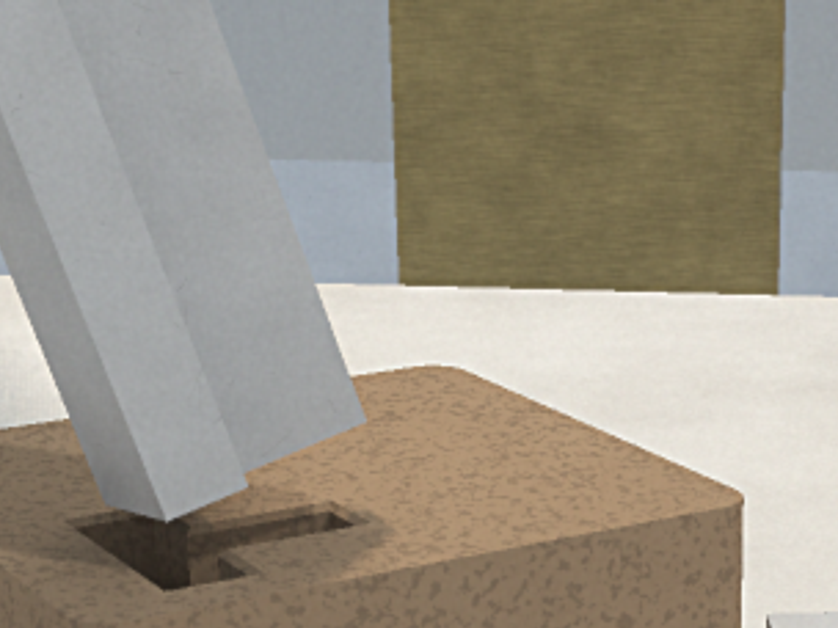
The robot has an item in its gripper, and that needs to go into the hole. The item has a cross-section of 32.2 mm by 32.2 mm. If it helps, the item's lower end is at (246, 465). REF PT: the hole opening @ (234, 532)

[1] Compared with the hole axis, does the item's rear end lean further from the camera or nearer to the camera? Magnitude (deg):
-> 7° further
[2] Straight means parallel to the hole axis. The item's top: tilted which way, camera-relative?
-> Away from the camera.
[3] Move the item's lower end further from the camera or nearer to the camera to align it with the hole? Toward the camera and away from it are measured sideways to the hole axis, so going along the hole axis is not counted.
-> nearer
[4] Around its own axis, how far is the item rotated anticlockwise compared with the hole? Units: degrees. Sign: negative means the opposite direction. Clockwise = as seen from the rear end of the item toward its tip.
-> -6
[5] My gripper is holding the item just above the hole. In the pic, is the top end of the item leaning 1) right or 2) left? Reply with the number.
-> 2
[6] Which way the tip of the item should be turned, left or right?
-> It should be turned to the left.
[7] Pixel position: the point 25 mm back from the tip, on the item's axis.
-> (175, 283)
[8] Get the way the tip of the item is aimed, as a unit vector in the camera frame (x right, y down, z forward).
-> [0.32, 0.89, 0.32]
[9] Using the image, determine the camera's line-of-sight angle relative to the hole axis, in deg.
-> 72
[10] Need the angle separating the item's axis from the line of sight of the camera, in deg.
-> 81
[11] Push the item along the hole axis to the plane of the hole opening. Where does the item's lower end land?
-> (250, 527)
